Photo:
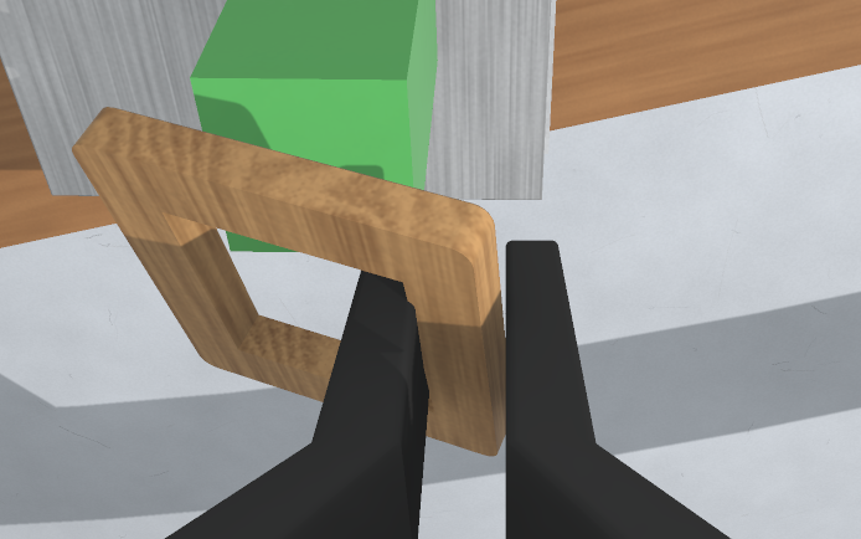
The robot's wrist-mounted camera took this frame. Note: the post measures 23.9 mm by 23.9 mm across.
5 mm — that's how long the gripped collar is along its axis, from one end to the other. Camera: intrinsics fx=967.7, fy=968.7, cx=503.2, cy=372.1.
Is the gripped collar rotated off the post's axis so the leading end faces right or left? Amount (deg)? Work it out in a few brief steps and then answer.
Leading end at [331, 281]
10 mm back along its center line: [287, 360]
If it were straight, that would be at [317, 347]
The difference has a component of 27.0 px left
At about 10.49 px/mm, that's 27.0 / 10.49 = 2.6 mm
Its back end leans asin(2.6 / 10) = 15° that way, so its leading end points right
So: right, 15°
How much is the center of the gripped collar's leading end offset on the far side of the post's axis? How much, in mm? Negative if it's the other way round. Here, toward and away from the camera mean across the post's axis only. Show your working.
Leading end at [331, 281], post at [312, 171]
Gap along the axis ≈ 21.0 mm
Pushed straight on, it lands at [353, 169]
Its miss has a component of 12.9 px towards the camera
Scale that way ≈ 7.07 px/mm
Offset = 12.9 / 7.07 = 1.8 mm
So: -1.8
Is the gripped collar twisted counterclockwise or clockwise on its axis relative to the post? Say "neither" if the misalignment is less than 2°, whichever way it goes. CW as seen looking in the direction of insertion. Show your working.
Across its leading end, its midline runs from [170, 233] to [506, 333]
Matched to the post, that would run from [169, 232] to [506, 334]
So it's rolled about 1° counterclockwise
So: neither
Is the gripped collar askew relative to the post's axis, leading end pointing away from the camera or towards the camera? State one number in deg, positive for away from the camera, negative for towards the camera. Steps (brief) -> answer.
If it were straight, the gripped collar would be seen about 40° from end-on
It's seen about 63° from end-on
Its back end leans 63 - 40 = 23° away from the camera, so its leading end points towards the camera
So: -23
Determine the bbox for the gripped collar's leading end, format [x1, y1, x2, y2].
[95, 100, 514, 422]
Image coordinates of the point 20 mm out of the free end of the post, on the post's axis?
[285, 278]
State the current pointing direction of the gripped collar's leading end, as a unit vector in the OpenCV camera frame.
[0.36, -0.82, 0.45]
